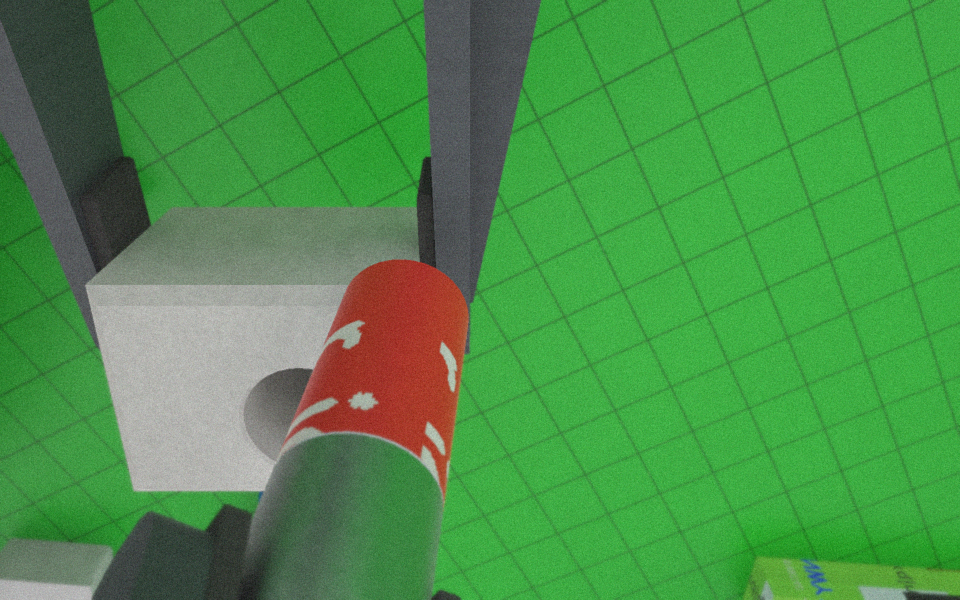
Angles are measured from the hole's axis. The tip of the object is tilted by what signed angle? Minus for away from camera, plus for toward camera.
+6°
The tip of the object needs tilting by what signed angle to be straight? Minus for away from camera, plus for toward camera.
-6°
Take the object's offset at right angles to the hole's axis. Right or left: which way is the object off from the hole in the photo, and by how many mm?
Right, 7.7 mm
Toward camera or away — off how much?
18.9 mm toward the camera.
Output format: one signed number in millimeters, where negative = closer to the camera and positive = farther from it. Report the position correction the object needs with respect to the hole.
18.9
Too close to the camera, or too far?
Too close.
